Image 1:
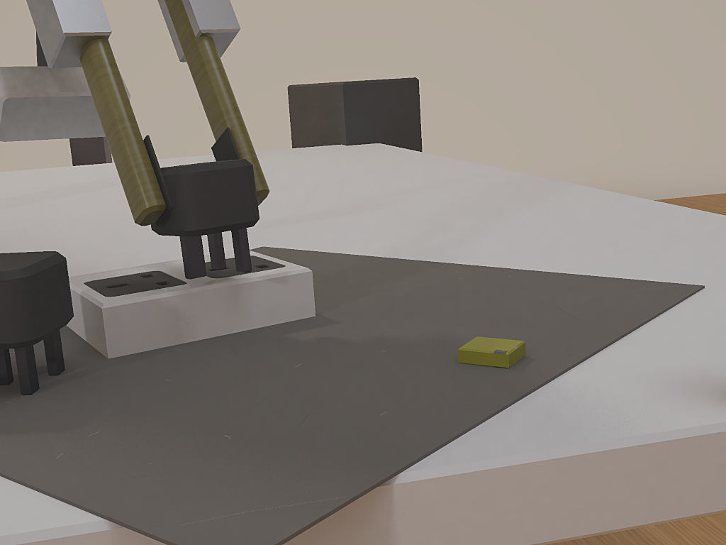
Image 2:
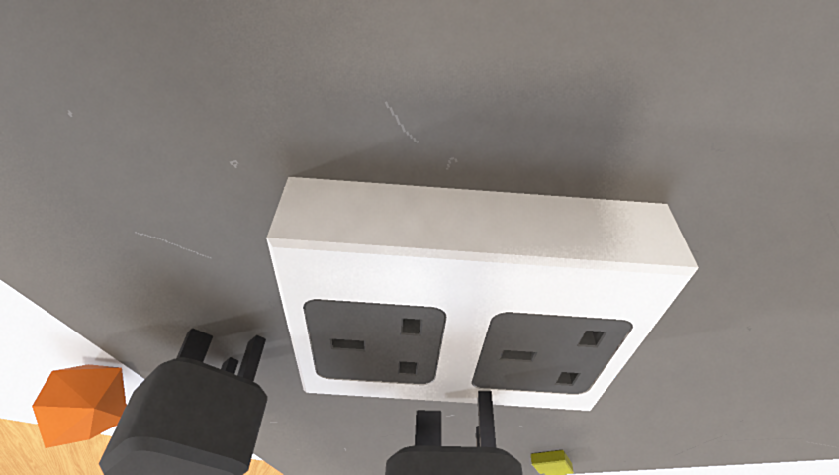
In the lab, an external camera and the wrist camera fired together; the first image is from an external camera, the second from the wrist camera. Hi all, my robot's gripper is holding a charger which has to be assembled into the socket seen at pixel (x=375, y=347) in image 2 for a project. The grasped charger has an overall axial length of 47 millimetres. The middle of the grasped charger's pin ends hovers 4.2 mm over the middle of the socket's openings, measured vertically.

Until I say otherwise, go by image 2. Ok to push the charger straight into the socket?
No. Tilt the charger's rear end 4° away from the camera, pivoting on its tip. Turn it 7° clockwise, as seen from its rear end. Shift the charger 23.6 mm left and 30.5 mm toward the camera. Then guide it straight in.
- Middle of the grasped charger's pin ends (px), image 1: (212, 274)
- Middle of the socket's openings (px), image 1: (134, 282)
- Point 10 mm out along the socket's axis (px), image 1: (132, 260)
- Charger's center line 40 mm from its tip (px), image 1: (199, 180)
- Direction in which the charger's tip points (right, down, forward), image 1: [0.11, 0.98, 0.16]
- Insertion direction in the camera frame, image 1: [0.06, 0.97, 0.21]
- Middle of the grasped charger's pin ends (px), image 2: (452, 412)
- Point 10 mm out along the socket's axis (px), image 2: (371, 380)
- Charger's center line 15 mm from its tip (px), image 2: (453, 461)
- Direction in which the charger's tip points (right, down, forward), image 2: [0.04, -0.67, 0.74]
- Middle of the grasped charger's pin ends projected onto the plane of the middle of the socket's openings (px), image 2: (452, 400)
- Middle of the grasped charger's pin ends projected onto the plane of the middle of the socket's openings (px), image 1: (212, 284)
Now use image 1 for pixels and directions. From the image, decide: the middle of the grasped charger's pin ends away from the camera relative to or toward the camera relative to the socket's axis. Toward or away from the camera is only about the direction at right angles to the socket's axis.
Toward
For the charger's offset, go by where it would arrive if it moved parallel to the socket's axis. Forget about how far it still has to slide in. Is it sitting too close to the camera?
Yes
